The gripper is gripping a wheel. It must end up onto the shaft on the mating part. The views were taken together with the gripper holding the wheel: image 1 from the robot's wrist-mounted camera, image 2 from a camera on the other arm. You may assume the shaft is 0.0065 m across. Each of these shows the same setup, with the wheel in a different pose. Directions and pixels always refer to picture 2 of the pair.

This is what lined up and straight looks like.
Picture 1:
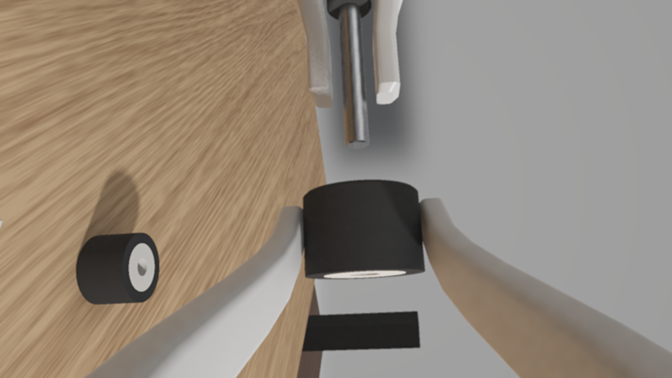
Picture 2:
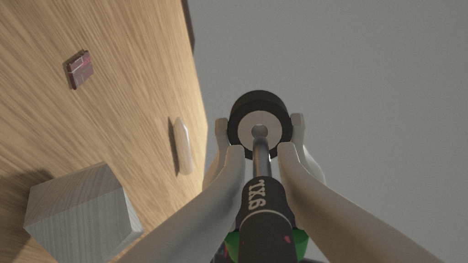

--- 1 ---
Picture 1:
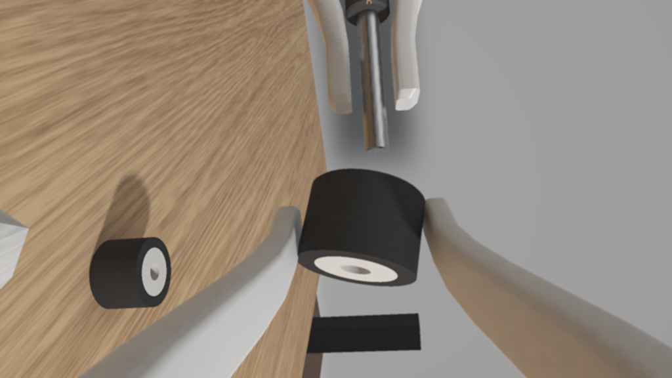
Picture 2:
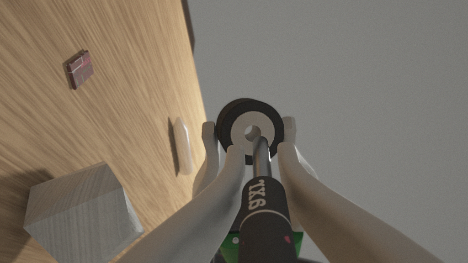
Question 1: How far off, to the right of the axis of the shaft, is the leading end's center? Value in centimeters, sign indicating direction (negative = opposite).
-0.31
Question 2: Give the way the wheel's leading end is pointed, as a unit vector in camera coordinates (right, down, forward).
[0.14, 0.16, -0.98]

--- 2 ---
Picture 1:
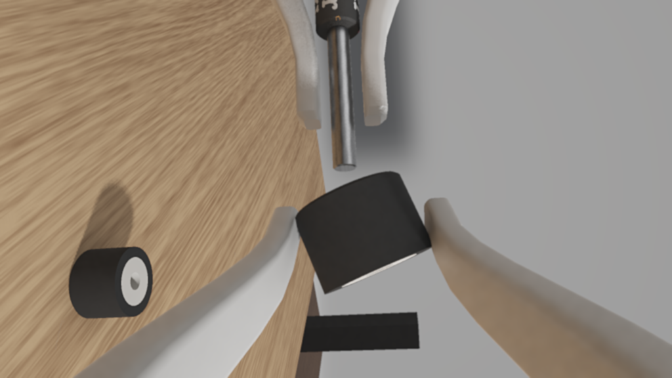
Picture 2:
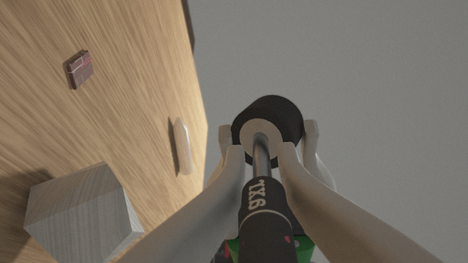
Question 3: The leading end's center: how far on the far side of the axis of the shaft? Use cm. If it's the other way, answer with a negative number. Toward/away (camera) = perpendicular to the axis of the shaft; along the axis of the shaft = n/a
0.19
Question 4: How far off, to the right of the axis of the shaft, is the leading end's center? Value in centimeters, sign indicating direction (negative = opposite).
0.01
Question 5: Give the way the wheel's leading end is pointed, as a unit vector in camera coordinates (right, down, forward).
[-0.40, 0.36, -0.84]

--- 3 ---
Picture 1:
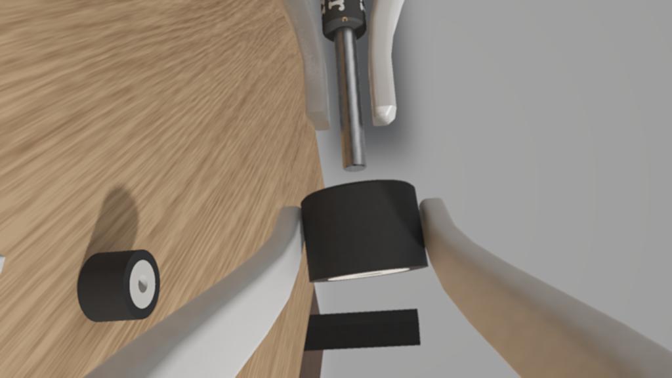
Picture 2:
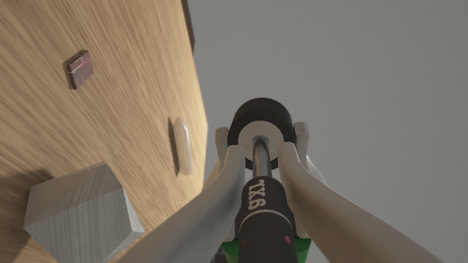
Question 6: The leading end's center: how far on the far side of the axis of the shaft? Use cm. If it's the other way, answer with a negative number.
0.29
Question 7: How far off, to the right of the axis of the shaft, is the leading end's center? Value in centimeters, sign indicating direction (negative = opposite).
0.01
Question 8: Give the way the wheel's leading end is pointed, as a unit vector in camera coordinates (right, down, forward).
[-0.11, 0.36, -0.93]
